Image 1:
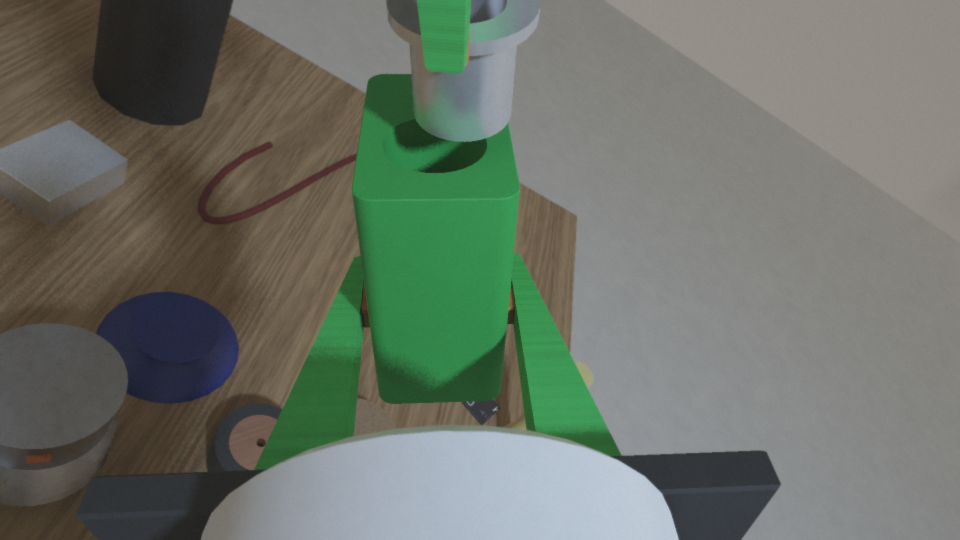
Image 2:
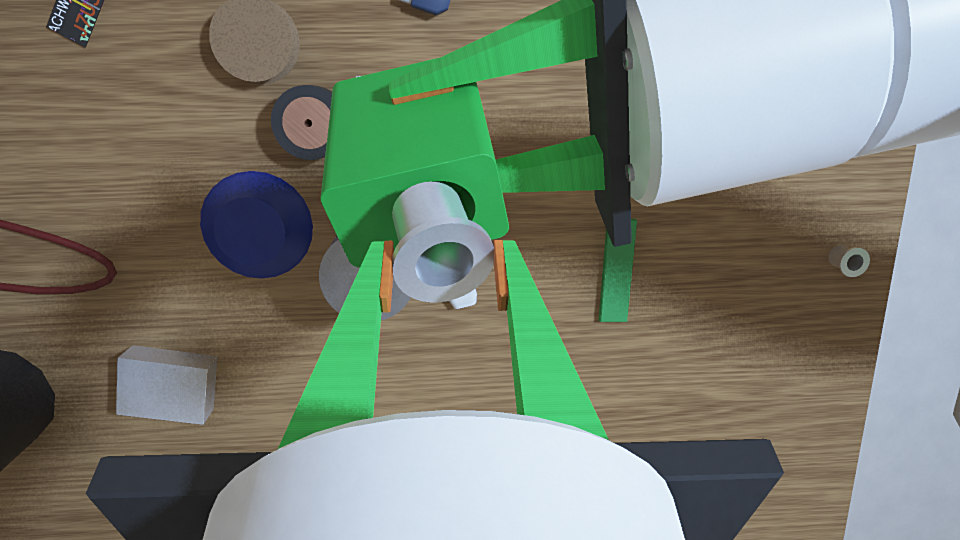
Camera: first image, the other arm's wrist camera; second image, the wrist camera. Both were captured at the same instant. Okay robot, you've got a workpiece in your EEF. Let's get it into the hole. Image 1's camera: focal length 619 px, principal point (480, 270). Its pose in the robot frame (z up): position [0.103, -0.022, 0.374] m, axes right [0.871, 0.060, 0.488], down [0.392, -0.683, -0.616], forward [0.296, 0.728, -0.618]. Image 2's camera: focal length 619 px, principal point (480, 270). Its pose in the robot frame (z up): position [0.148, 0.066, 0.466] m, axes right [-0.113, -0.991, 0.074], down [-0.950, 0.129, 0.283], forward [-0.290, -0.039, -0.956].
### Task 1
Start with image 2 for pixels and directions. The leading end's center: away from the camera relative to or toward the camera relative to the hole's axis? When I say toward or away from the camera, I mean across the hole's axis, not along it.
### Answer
toward

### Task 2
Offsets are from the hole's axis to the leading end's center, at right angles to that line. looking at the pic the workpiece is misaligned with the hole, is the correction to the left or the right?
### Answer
to the right

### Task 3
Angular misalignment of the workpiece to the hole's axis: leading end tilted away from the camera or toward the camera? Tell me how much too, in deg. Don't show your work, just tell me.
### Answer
away, 1°

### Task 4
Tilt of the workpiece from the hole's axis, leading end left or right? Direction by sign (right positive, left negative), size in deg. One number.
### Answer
-8

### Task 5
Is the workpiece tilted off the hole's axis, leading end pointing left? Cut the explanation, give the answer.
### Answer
yes
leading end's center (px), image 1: (462, 110)
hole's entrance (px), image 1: (435, 143)
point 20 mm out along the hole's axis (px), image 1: (432, 25)
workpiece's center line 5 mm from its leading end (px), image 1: (462, 84)
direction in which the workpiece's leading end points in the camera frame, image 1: [-0.03, 0.62, 0.78]
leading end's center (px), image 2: (427, 211)
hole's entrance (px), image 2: (439, 210)
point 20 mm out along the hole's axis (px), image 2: (445, 267)
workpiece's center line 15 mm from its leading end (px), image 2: (440, 252)
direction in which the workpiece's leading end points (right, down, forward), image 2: [-0.26, -0.66, 0.71]
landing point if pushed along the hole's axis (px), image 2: (425, 198)
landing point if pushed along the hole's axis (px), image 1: (462, 136)
